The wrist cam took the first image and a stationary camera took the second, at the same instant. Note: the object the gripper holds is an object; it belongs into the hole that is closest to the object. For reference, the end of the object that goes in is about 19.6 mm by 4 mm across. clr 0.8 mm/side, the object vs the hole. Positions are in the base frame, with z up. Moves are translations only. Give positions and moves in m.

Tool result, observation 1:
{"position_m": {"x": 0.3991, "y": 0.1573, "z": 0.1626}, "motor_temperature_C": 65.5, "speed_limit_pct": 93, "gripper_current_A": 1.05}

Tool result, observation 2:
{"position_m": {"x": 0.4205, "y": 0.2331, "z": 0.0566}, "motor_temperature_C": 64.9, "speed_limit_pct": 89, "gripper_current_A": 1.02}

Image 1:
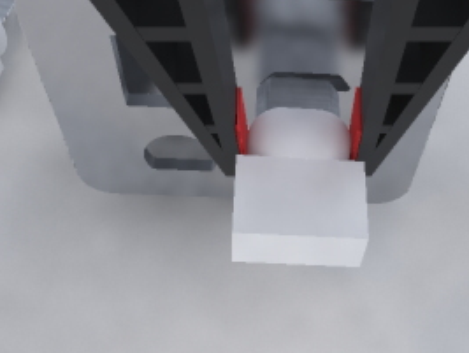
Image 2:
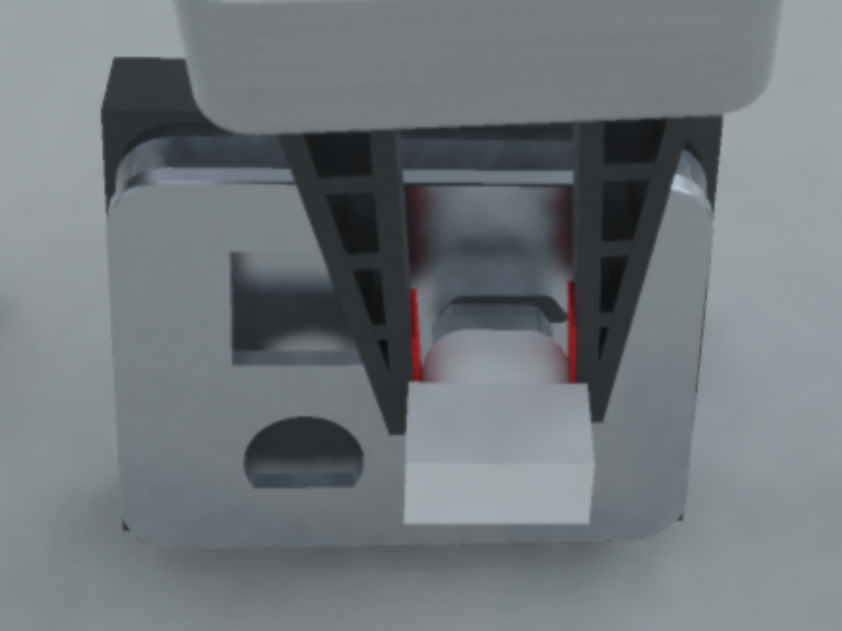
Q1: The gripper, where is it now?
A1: {"x": 0.4205, "y": 0.2331, "z": 0.0566}
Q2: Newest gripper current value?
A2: 1.02 A
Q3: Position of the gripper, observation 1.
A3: {"x": 0.3991, "y": 0.1573, "z": 0.1626}
